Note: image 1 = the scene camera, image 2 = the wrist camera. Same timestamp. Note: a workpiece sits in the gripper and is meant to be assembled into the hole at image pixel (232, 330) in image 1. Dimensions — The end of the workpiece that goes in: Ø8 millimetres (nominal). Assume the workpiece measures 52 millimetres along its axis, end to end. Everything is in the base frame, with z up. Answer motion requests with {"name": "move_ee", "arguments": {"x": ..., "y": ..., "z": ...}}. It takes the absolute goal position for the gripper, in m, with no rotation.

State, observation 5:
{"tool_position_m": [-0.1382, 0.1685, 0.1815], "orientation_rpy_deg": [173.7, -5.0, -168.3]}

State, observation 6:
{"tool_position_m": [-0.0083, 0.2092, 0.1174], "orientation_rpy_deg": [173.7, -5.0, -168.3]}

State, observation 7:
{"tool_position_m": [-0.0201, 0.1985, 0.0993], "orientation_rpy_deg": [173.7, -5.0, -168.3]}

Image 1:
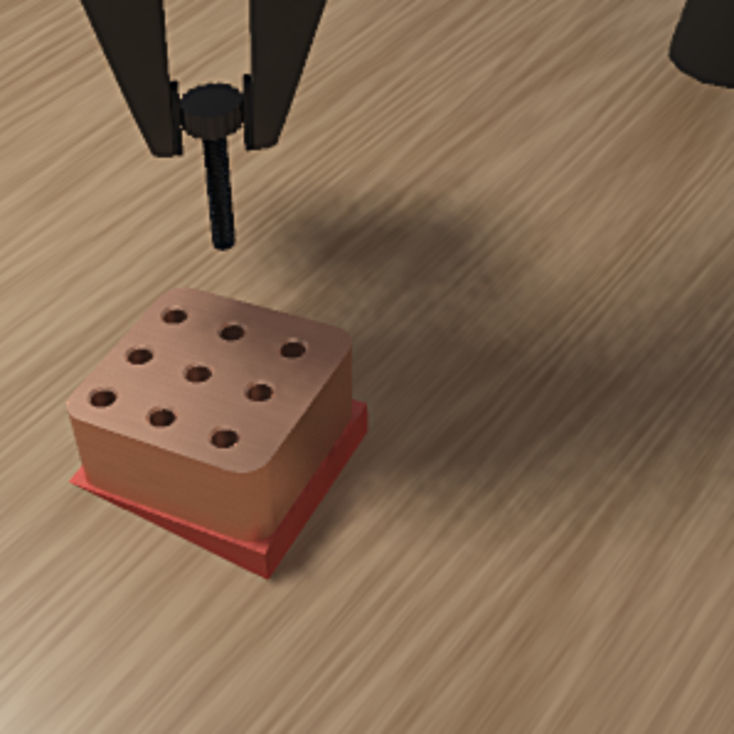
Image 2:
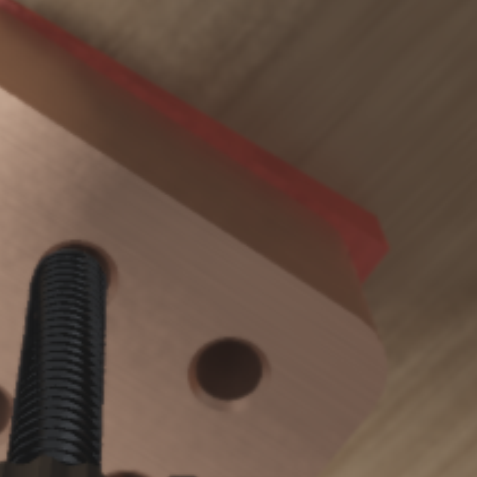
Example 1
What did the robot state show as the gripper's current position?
[-0.0201, 0.1985, 0.0993]
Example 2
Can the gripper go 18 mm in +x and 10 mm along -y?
{"name": "move_ee", "arguments": {"x": -0.0021, "y": 0.1885, "z": 0.0993}}
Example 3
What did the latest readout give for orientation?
[173.7, -5.0, -168.3]
